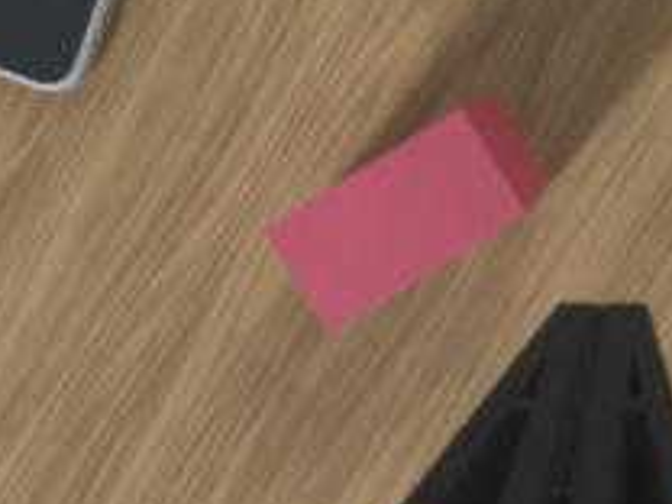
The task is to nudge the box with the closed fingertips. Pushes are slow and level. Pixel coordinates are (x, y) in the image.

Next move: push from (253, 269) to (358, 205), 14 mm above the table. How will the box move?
It slides, and turns clockwise by about 10° (seen from above).
